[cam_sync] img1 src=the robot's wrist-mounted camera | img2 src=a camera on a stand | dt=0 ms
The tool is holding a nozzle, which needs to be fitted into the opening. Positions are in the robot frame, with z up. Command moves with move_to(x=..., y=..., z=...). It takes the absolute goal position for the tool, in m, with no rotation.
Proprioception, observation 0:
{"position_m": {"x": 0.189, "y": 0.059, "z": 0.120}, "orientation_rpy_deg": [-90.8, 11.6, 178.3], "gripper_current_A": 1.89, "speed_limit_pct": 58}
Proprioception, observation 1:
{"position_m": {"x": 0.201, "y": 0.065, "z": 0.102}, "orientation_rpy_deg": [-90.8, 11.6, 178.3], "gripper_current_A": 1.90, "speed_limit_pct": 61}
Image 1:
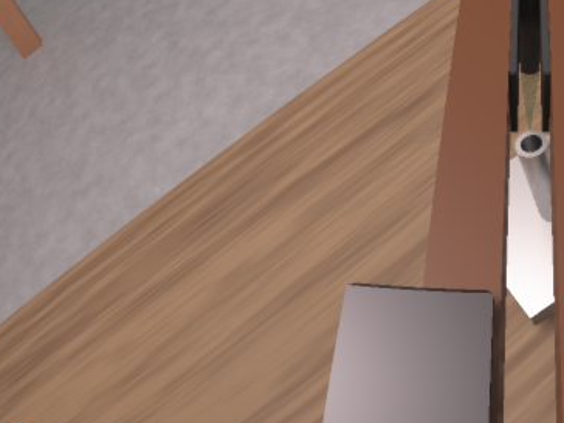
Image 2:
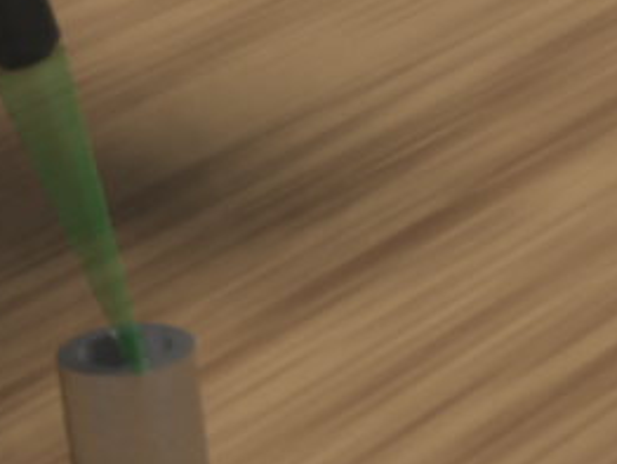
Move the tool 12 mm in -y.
move_to(x=0.201, y=0.053, z=0.102)
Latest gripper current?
1.90 A
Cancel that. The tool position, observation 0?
{"x": 0.189, "y": 0.059, "z": 0.120}
